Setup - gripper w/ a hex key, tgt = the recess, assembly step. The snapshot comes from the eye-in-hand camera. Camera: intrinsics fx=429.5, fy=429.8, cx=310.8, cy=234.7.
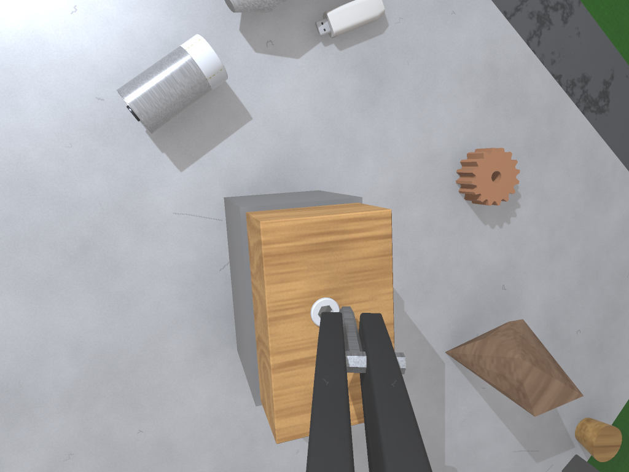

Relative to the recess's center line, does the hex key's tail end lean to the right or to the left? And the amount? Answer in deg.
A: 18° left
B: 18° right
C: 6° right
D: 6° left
A
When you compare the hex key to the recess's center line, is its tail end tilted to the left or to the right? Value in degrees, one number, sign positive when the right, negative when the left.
-18
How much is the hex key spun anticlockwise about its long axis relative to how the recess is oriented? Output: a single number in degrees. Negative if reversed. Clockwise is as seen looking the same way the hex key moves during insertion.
-4
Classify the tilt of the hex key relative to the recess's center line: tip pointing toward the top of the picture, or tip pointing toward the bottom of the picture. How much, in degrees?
Up, 1°
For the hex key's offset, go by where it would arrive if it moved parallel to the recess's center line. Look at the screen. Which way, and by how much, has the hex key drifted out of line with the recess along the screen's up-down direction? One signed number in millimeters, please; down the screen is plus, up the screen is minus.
-1 mm
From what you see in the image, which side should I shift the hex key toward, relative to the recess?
The left
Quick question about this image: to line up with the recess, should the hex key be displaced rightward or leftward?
It should be displaced leftward.
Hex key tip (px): (346, 312)
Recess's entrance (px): (326, 313)
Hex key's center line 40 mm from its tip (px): (354, 360)
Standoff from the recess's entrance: 3 mm
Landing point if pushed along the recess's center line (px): (342, 309)
